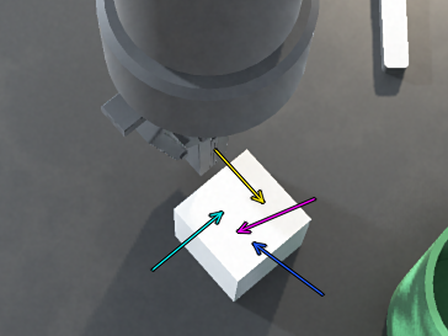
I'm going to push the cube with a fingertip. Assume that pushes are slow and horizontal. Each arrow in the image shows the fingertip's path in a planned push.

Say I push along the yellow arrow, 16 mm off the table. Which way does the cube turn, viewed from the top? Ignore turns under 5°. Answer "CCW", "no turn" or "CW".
CW
